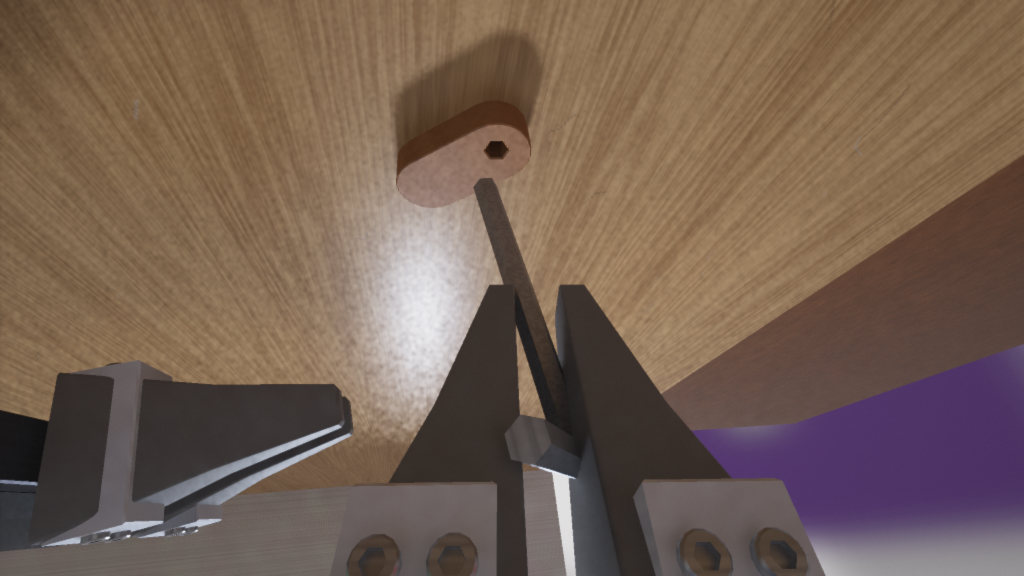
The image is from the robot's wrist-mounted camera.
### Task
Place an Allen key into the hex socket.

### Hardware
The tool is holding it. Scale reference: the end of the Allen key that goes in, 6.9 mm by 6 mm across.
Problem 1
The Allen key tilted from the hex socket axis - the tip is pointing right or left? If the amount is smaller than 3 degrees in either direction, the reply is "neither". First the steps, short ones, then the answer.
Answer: Tip at (484, 185)
50 mm back along its center line: (534, 332)
If it were straight, that would be at (499, 344)
The difference has a component of 35.5 px right
At about 4.41 px/mm, that's 35.5 / 4.41 = 8.0 mm
Its rear end leans asin(8.0 / 50) = 9° that way, so its tip points left
Answer: Left
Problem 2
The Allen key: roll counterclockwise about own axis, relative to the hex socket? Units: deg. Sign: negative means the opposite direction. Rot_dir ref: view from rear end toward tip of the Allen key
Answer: -5
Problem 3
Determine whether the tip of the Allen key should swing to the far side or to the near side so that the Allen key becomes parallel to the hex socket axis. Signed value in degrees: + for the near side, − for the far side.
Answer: 3
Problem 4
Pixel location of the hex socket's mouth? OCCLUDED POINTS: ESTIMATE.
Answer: (496, 150)
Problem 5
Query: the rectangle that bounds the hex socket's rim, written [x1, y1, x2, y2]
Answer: [485, 141, 507, 158]
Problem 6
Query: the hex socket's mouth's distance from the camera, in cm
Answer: 13.7 cm
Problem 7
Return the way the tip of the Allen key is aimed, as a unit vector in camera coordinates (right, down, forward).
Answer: [-0.26, -0.79, 0.55]
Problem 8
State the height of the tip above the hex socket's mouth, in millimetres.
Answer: 14.2
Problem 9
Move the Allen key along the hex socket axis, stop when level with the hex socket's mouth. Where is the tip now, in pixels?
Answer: (481, 151)
